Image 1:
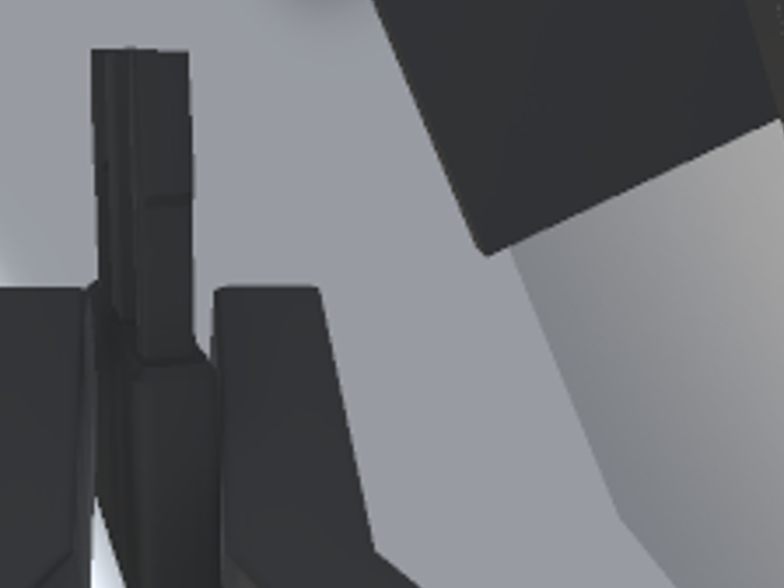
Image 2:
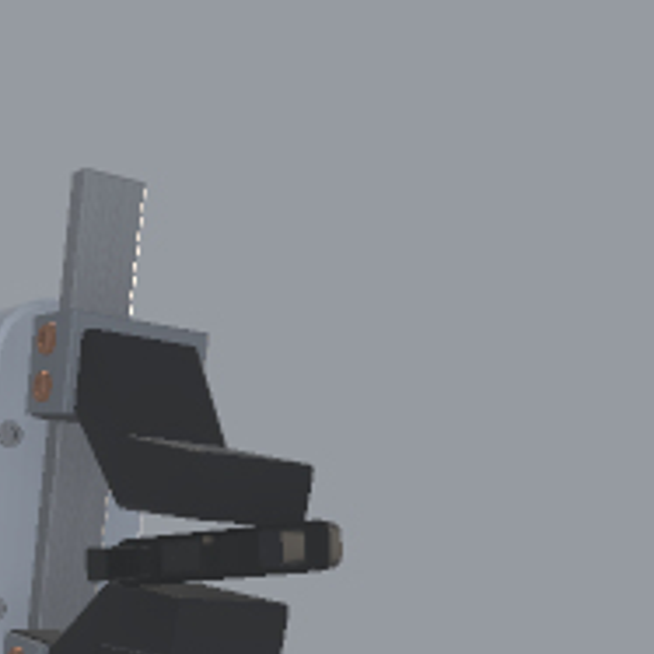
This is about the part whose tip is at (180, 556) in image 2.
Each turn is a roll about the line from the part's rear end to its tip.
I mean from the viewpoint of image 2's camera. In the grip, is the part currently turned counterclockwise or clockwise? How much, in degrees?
11.9 degrees counterclockwise
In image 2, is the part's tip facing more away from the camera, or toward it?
toward
